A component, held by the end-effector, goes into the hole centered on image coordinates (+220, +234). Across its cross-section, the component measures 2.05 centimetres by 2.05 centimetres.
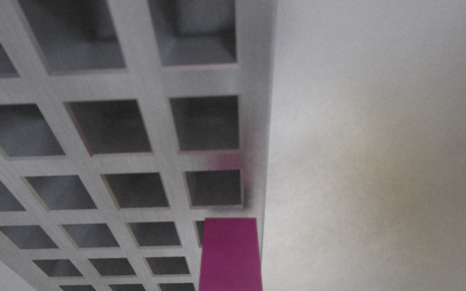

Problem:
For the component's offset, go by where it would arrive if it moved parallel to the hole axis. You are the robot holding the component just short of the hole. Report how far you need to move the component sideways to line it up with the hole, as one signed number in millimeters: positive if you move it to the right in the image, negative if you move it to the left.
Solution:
-5 mm
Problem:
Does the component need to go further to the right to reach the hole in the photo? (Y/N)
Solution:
N
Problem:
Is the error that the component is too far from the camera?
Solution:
No
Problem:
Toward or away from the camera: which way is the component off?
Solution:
Toward the camera
